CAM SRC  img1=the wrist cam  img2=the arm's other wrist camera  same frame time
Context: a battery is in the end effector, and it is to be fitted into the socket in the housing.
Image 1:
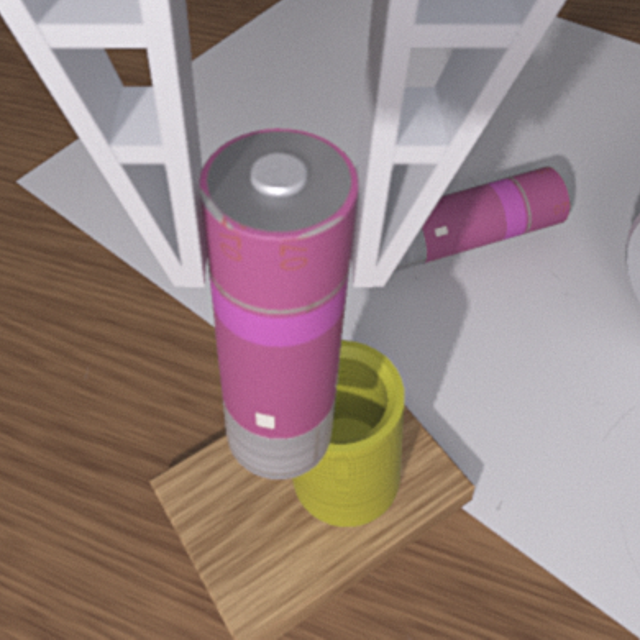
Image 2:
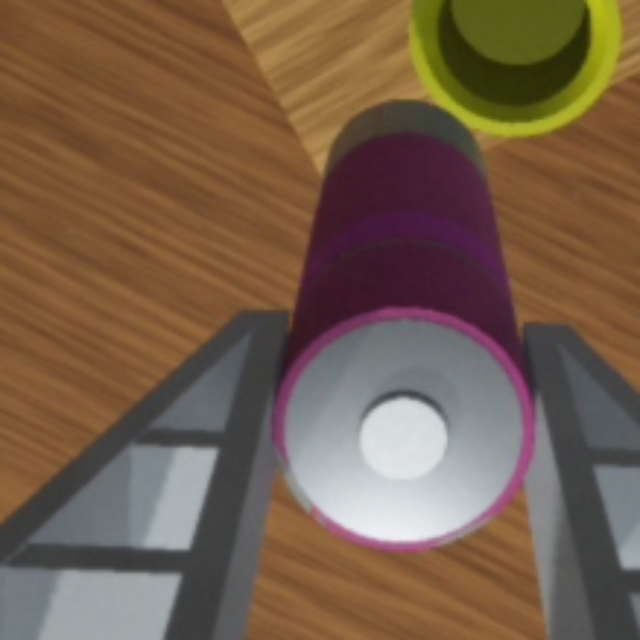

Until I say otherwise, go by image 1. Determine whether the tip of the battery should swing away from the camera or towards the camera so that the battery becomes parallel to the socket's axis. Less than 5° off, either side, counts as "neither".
neither
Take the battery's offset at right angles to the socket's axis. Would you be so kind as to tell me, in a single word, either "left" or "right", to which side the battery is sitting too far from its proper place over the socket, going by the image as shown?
left
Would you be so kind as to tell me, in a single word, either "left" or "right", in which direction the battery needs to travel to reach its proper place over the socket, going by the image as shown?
right
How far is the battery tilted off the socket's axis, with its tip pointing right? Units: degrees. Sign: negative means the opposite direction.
-5.5
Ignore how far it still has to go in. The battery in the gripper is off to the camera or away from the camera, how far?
To the camera, 16.0 mm.
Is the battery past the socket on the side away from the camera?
No
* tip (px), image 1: (278, 430)
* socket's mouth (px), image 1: (340, 392)
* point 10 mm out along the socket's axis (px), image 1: (338, 369)
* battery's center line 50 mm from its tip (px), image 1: (278, 274)
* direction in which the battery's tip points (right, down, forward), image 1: [0.00, 0.66, 0.75]
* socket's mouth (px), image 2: (513, 32)
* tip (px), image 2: (405, 176)
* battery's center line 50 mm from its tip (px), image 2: (404, 330)
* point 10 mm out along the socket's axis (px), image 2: (512, 46)
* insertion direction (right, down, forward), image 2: [0.08, -0.17, 0.98]
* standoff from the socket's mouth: 16.0 mm
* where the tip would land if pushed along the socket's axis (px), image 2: (416, 145)
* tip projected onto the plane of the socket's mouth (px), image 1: (286, 465)
